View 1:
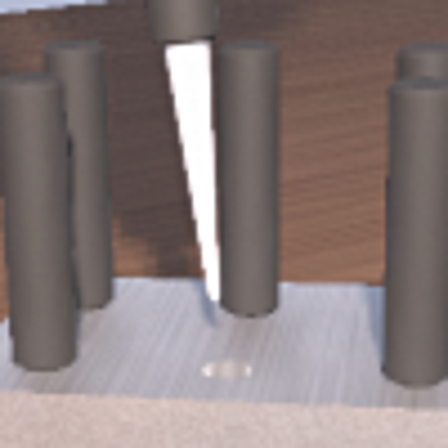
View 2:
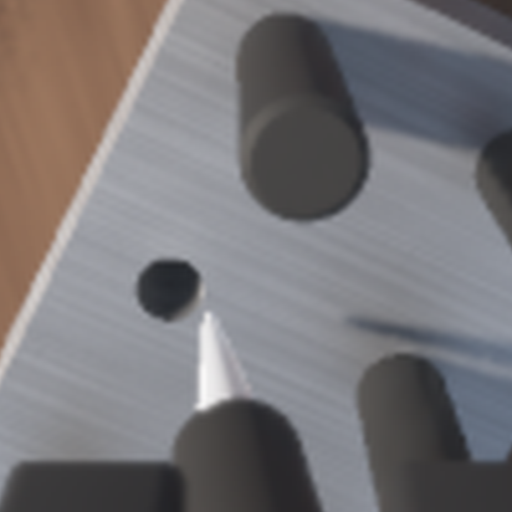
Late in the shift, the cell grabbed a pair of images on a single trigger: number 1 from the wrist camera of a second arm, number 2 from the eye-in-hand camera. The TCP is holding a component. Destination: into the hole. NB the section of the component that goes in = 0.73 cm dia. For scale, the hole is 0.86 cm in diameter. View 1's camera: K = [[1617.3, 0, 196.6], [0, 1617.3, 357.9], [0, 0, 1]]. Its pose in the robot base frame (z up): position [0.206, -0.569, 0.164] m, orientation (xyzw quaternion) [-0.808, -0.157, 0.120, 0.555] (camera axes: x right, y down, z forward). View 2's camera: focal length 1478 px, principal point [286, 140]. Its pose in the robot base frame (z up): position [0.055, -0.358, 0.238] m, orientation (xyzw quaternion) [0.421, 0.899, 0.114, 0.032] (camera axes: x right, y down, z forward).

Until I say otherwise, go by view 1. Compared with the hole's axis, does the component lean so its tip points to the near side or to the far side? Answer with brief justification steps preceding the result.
If it were straight, the component would be seen about 71° from end-on
It's seen about 74° from end-on
Its tail end leans 74 - 71 = 3° to the far side, so its tip points to the near side
So: Near side
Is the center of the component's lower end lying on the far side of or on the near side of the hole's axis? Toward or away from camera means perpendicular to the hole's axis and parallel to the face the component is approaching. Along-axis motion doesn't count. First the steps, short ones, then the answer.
View 1: tip at [214, 296], hole at [227, 370]
View 2: tip at [210, 317], hole at [170, 289]
Let g be the gap along the axis, d the offset away from view 1's camera, and s the offset to the right in view 1
s ≈ -2.1 mm
In view 1 it looks 12.8 mm out along the axis: 0.93 g + 0.36 d = 12.8
In view 2 it looks 5.1 mm across the axis (right is positive): 0.98 d - 0.18 s = 5.1
Solving: g = 11.9 mm, d = 4.8 mm
So: Far side
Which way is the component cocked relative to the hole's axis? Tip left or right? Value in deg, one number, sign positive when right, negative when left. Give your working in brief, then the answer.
Tip at [214, 296]
30 mm back along its center line: [195, 127]
If it were straight, that would be at [211, 127]
The difference has a component of 15.9 px left
At about 5.94 px/mm, that's 15.9 / 5.94 = 2.7 mm
Its tail end leans asin(2.7 / 30) = 5° that way, so its tip points right
So: 5
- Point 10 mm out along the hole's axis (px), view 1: [226, 315]
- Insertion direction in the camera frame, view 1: [0.02, 0.93, 0.36]
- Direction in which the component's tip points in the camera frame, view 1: [0.11, 0.94, 0.32]
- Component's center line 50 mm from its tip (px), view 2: [241, 481]
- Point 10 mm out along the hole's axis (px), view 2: [166, 317]
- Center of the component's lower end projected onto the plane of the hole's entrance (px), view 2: [211, 284]
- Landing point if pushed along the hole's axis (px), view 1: [215, 360]
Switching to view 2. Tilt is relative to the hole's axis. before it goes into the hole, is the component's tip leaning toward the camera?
no
